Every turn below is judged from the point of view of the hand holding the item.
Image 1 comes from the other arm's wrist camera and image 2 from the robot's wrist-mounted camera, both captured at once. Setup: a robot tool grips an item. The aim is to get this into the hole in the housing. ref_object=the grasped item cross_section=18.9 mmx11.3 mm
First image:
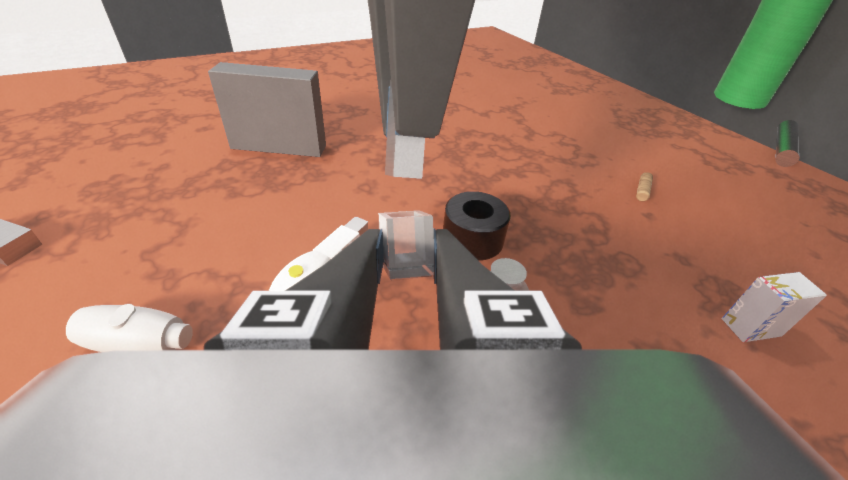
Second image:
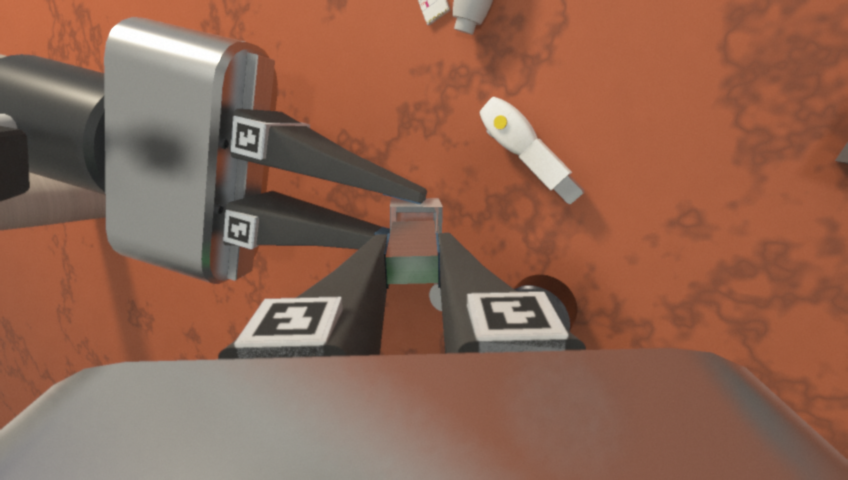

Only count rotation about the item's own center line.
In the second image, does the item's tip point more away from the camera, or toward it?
away
